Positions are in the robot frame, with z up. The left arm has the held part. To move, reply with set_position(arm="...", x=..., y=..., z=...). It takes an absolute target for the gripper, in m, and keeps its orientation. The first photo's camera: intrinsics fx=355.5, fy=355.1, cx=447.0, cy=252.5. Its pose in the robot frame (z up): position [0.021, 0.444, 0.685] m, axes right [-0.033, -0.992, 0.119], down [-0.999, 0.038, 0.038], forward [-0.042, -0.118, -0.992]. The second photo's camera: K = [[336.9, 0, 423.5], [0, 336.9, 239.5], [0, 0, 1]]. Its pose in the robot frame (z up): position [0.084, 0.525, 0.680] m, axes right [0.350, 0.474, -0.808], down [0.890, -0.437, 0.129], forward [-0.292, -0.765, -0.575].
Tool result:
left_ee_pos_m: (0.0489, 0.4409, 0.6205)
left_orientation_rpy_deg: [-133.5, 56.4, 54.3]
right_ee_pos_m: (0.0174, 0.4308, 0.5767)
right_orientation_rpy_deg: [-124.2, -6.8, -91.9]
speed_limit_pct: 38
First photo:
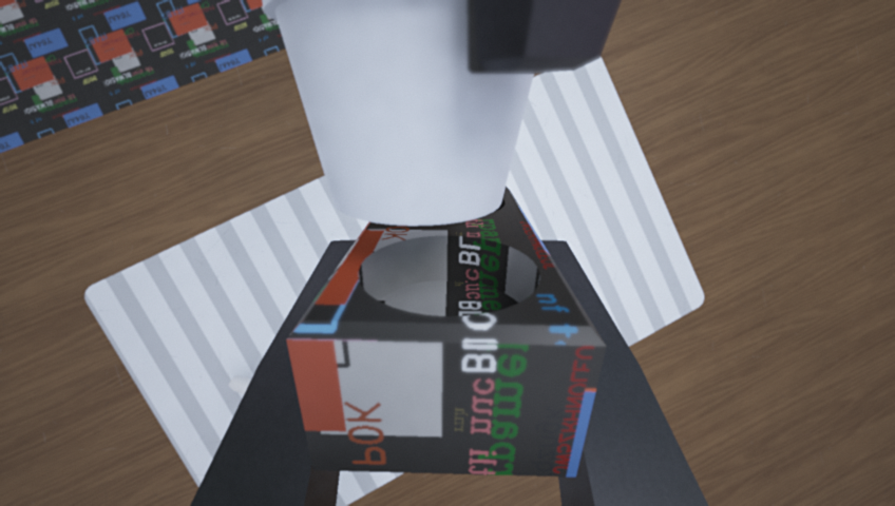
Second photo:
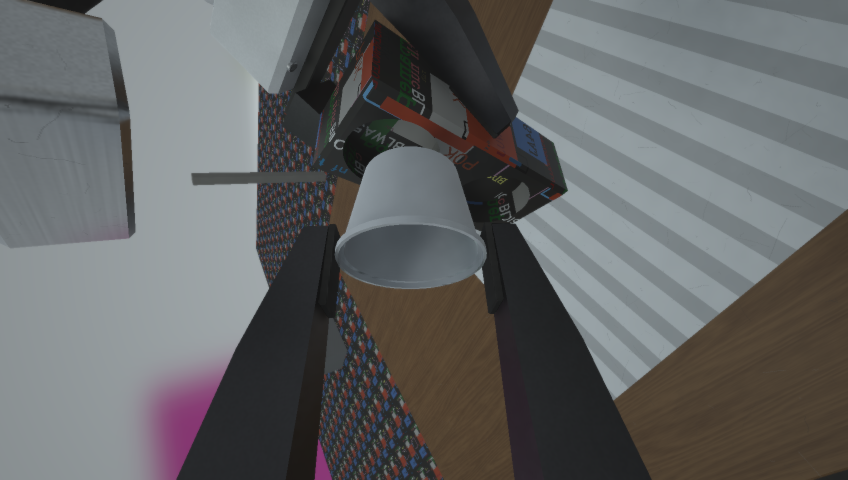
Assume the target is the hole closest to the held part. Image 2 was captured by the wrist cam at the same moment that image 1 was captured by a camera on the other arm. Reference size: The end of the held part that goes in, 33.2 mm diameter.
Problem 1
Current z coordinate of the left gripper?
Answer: 0.6205 m
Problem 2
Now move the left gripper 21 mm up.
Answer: set_position(arm="left", x=0.0489, y=0.4409, z=0.6415)
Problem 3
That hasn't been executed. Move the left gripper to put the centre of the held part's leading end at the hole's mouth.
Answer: set_position(arm="left", x=0.0345, y=0.4352, z=0.6203)
